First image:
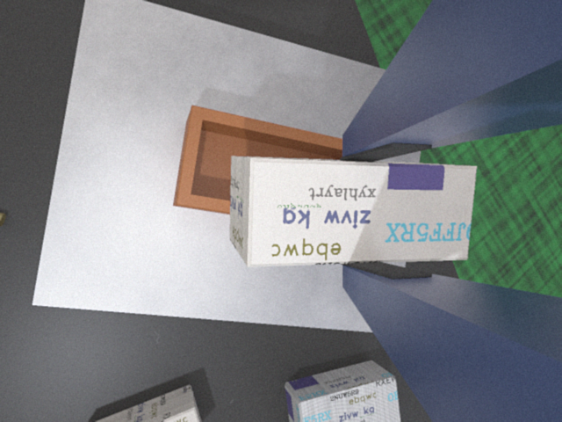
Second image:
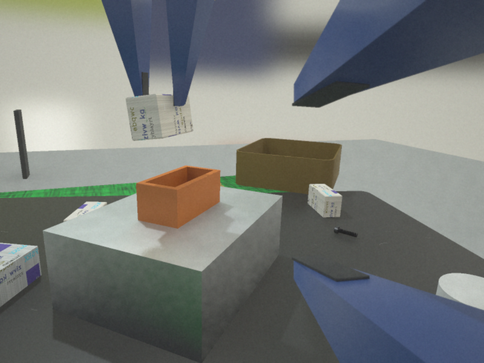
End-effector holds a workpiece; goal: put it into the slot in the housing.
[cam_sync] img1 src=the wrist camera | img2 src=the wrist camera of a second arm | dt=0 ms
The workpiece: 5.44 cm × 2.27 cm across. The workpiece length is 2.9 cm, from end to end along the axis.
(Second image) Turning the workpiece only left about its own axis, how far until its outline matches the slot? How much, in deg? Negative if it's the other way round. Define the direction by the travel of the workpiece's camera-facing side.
8.8

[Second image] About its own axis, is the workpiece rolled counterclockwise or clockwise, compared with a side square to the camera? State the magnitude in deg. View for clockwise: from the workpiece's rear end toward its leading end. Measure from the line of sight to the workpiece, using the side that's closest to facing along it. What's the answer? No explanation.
Clockwise, 26.8°

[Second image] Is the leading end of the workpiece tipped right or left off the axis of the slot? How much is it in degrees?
Right, 6.7°

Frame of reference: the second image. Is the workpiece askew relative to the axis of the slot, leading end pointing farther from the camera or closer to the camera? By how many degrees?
Closer, 5.0°

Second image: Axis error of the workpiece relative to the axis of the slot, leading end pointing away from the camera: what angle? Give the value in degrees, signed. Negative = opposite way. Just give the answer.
-5.0

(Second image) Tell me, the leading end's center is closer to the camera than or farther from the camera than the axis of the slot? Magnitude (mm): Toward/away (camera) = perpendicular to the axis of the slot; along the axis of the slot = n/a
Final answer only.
Closer, 0.2 mm
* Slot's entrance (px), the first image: [277, 172]
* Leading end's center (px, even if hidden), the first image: [324, 199]
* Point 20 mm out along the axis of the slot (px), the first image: [295, 166]
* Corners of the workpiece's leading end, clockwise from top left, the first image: [233, 158], [408, 164], [402, 234], [231, 236]
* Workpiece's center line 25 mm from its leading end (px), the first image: [362, 211]
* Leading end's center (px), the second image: [165, 135]
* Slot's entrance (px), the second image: [181, 175]
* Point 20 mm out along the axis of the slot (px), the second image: [181, 150]
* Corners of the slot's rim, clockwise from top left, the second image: [144, 182], [187, 166], [213, 170], [175, 187]
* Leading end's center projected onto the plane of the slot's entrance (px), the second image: [166, 176]
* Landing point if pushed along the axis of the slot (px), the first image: [290, 201]

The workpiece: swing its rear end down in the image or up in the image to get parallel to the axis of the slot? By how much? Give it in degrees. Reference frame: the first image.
Up, 7.7°

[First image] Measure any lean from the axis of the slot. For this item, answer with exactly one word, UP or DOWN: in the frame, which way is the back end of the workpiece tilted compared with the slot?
DOWN

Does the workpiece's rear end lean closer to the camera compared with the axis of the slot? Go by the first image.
Yes

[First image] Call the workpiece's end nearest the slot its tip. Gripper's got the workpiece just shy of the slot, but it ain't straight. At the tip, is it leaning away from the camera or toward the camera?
Away

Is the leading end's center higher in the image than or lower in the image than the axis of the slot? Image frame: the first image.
Lower

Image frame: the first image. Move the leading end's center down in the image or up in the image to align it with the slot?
Up
